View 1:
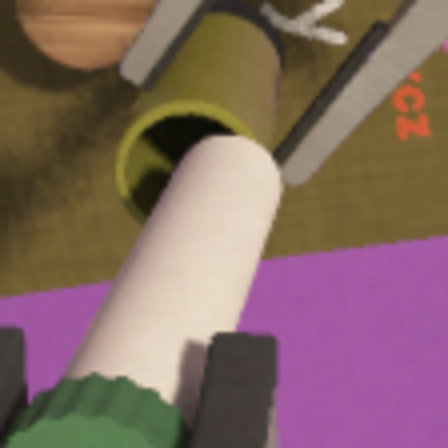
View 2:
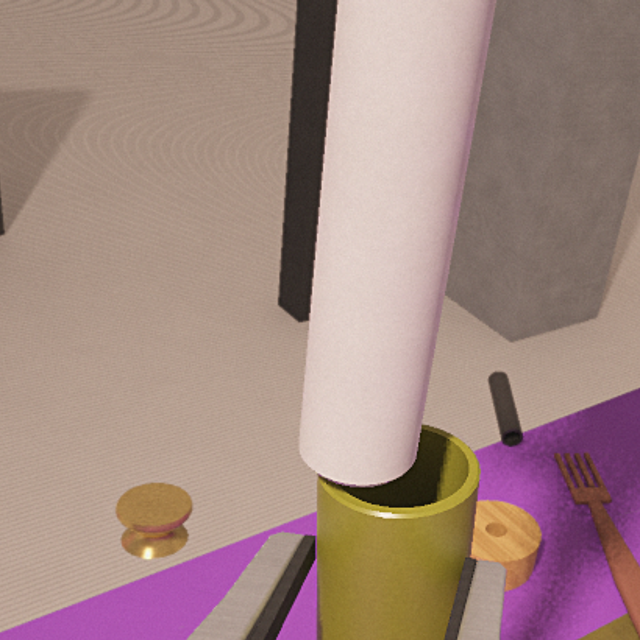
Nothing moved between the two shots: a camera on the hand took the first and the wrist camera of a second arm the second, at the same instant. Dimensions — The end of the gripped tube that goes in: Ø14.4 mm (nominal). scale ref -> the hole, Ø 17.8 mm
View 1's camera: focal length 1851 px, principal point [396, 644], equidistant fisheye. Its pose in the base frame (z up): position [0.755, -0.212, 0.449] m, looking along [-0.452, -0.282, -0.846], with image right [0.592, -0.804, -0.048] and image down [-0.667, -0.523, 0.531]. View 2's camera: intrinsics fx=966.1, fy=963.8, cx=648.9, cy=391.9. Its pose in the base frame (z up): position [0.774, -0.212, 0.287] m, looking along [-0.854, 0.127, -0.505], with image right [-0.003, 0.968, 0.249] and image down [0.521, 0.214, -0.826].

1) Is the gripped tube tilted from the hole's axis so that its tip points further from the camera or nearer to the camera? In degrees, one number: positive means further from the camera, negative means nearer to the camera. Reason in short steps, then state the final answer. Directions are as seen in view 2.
If it were straight, the gripped tube would be seen about 53° from end-on
It's seen about 50° from end-on
Its back end leans 53 - 50 = 3° nearer to the camera, so its tip points further from the camera
=> 3
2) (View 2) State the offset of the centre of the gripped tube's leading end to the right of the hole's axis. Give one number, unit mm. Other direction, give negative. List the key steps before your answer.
Tip at [358, 452], hole at [400, 464]
Gap along the axis ≈ 3.2 mm
Pushed straight in, it lands at [357, 472]
Its miss has a component of 43.2 px to the left
Scale that way ≈ 7.95 px/mm
Offset = 43.2 / 7.95 = 5.4 mm
=> -5.4
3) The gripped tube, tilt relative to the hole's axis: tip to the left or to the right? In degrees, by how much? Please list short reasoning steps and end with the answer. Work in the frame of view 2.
Tip at [358, 452]
50 mm back along its center line: [409, 68]
If it were straight, that would be at [371, 53]
The difference has a component of 38.8 px to the right
At about 10.44 px/mm, that's 38.8 / 10.44 = 3.7 mm
Its back end leans asin(3.7 / 50) = 4° that way, so its tip points to the left
=> 4 deg left
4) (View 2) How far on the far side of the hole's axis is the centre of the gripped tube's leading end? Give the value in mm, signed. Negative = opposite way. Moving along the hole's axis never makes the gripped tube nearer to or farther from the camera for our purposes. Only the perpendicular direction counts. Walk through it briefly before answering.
View 2: tip at [358, 452], hole at [400, 464]
View 1: tip at [229, 184], hole at [188, 174]
Let g be the gap along the axis, d the offset away from view 2's camera, and s the offset to the right in view 2
s ≈ -5.4 mm
In view 2 it looks 1.3 mm out along the axis: 0.8 g + 0.6 d + 0.02 s = 1.3
In view 1 it looks 0.0 mm out along the axis: 0.35 g + 0.93 d - 0.12 s = 0.0
Solving: g = 3.2 mm, d = -1.9 mm
=> -1.9
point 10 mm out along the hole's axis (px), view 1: [182, 199]
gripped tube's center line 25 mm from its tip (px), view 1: [205, 237]
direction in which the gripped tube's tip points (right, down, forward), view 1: [0.03, -0.49, 0.87]
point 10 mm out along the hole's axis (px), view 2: [404, 401]
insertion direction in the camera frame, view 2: [-0.18, 0.84, 0.52]
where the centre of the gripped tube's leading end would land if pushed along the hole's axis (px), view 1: [230, 176]
